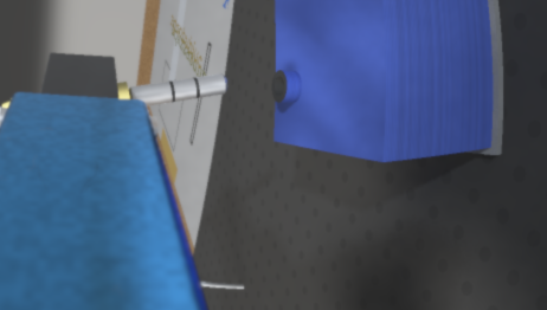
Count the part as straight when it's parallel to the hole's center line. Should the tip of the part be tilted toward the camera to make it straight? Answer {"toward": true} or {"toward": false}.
{"toward": false}
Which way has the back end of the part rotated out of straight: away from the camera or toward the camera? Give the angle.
Away from the camera, 5°
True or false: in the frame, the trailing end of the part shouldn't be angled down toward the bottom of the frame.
True
